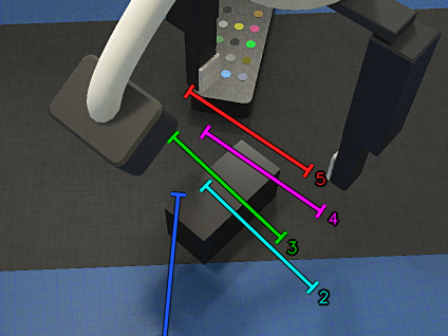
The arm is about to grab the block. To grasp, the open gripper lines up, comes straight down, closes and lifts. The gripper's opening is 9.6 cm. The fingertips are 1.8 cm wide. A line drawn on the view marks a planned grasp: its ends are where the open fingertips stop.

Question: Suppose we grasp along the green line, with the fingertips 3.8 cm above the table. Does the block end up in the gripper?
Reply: No.
